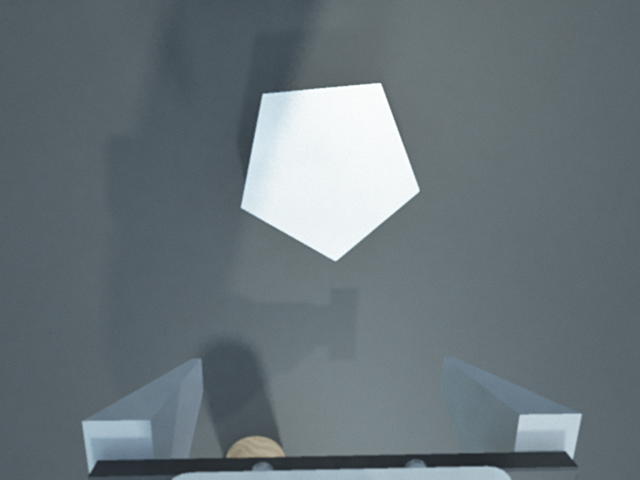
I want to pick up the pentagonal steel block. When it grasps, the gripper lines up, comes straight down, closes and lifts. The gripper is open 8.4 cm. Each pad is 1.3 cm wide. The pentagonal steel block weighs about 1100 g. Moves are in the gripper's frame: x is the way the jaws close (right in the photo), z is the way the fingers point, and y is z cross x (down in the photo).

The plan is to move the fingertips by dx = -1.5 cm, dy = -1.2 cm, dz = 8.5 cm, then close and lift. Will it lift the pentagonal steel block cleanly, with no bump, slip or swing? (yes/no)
no
